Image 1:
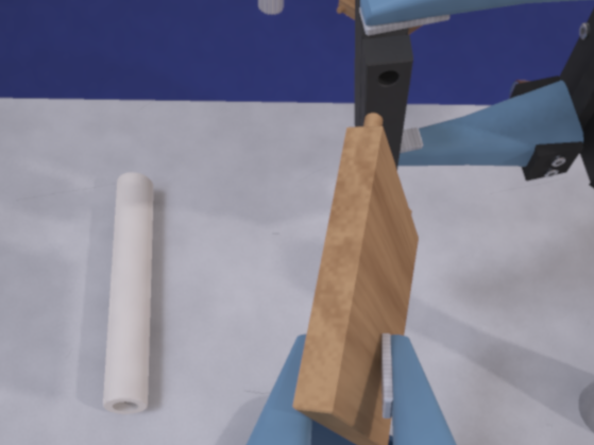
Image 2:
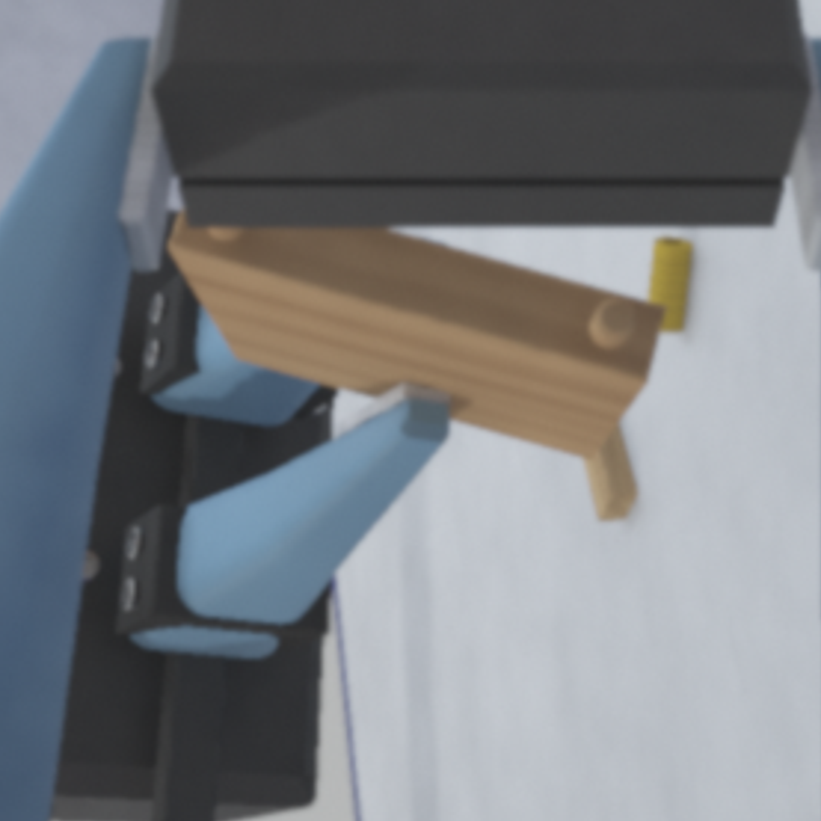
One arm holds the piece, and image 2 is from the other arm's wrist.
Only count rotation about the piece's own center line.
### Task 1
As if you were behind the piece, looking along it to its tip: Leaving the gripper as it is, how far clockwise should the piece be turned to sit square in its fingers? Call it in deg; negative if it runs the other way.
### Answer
15
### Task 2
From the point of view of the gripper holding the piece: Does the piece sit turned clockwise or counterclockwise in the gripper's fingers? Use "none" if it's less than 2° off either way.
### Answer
counterclockwise
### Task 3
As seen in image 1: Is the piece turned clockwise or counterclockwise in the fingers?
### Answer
counterclockwise
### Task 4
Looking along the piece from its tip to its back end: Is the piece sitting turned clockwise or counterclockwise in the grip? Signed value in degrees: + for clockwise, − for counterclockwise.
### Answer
15
